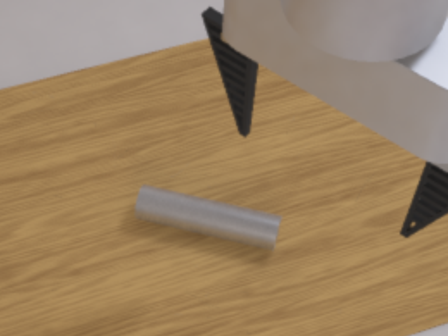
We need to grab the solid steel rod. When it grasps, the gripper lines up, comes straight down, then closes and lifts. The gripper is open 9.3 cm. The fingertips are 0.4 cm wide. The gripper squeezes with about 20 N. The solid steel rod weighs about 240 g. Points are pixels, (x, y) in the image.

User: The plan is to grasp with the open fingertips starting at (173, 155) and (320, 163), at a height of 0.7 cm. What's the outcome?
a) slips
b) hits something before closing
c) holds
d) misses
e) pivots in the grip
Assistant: d
